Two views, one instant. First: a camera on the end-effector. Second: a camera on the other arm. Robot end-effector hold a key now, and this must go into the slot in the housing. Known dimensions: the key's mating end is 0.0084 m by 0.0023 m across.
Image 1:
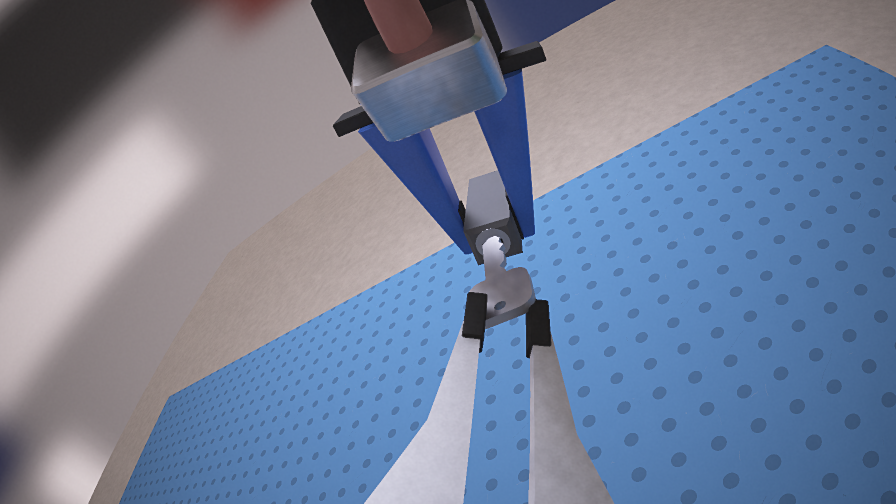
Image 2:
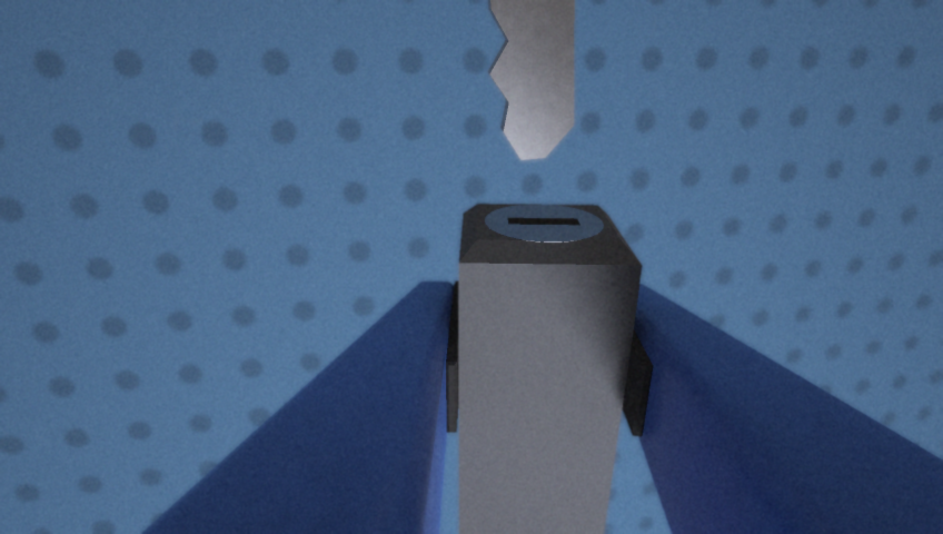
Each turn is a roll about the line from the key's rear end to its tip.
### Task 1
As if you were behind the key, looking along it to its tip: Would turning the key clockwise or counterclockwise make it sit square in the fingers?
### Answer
Clockwise

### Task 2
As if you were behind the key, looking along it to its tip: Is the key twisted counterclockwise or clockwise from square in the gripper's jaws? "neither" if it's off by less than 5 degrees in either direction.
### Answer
Counterclockwise
